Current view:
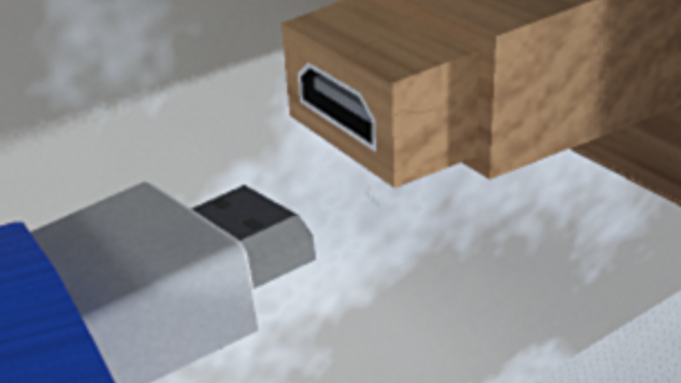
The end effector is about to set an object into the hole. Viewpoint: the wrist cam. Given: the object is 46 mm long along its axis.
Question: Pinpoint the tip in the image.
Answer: (275, 216)

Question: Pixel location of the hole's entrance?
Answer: (334, 101)

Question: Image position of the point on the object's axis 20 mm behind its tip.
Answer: (107, 293)

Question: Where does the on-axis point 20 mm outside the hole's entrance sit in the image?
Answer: (171, 162)

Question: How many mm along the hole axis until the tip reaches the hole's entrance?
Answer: 12.9 mm

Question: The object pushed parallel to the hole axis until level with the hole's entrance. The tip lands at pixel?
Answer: (384, 174)

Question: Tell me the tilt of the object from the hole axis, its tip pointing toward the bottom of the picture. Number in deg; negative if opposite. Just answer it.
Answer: -3

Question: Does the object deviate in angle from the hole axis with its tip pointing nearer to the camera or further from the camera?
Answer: further

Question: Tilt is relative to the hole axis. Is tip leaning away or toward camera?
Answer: away

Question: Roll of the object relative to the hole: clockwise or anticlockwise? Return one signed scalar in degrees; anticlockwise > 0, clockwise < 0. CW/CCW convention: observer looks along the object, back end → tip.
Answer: +5

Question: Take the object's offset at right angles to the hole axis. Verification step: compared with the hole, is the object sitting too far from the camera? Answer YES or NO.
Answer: NO
